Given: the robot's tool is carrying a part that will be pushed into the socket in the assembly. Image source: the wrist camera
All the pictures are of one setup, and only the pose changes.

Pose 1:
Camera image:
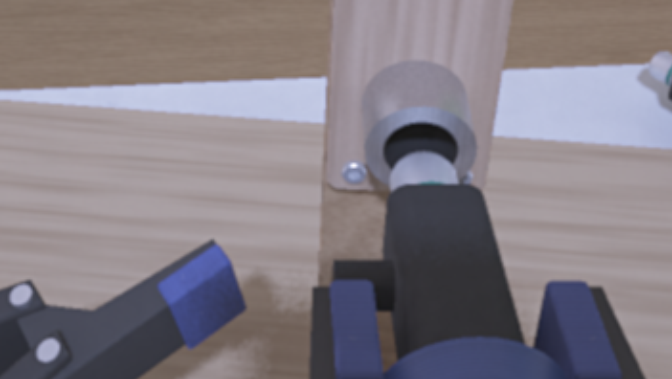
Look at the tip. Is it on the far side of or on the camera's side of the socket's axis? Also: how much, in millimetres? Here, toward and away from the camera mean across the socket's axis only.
3 mm to the far side

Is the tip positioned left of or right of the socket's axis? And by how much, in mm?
0 mm

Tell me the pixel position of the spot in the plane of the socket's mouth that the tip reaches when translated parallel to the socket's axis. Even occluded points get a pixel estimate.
[420, 162]

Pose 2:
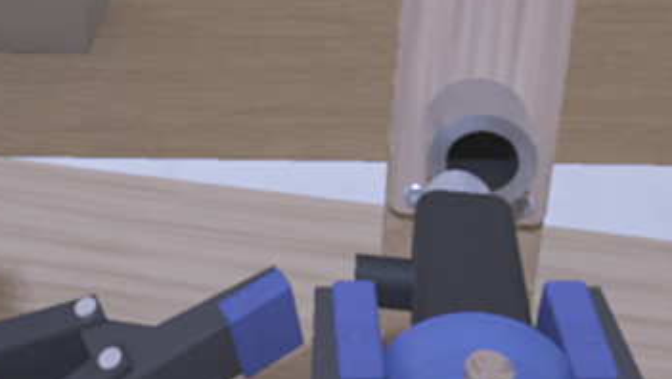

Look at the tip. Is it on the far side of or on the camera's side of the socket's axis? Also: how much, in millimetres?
2 mm to the far side

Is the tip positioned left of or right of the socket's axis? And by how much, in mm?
5 mm left

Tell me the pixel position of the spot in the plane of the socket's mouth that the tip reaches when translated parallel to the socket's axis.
[454, 172]

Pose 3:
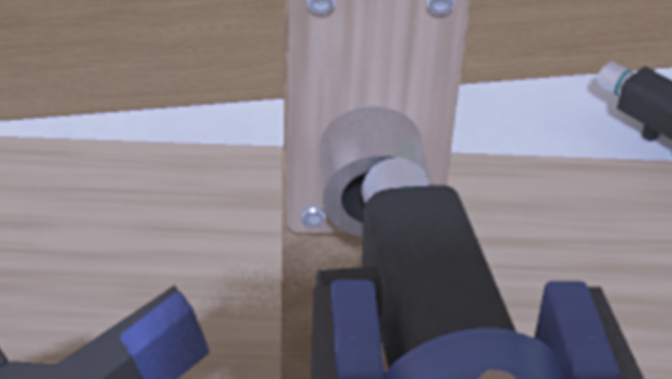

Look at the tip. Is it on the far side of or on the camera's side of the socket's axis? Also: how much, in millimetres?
4 mm to the camera's side

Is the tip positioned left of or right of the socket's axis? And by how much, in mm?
3 mm right

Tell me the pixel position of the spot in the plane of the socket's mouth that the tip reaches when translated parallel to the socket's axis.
[392, 177]
